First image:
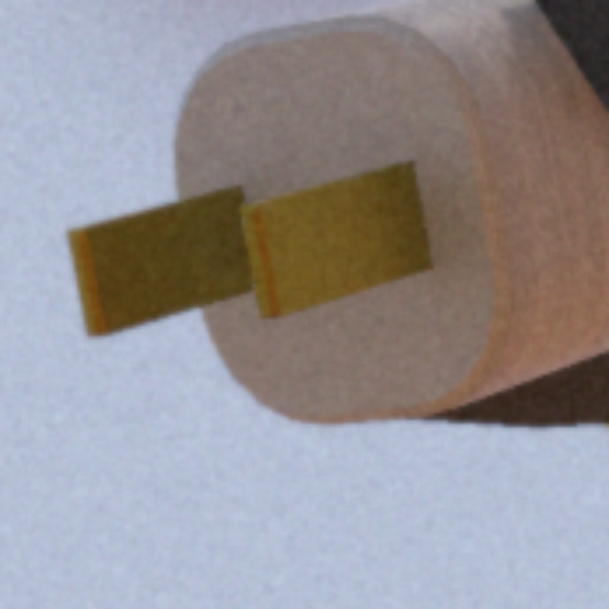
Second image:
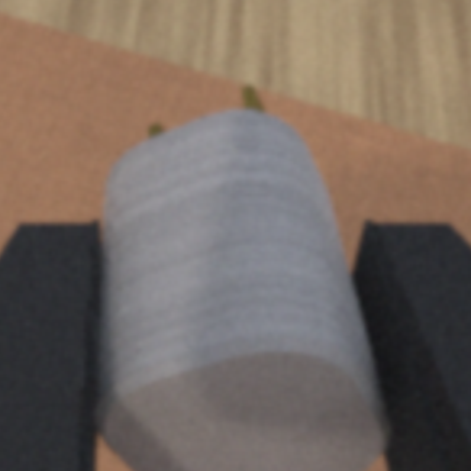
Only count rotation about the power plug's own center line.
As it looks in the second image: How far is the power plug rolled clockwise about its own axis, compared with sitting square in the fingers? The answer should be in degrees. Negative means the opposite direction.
-27
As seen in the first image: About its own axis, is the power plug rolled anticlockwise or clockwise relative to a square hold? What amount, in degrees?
clockwise, 27°
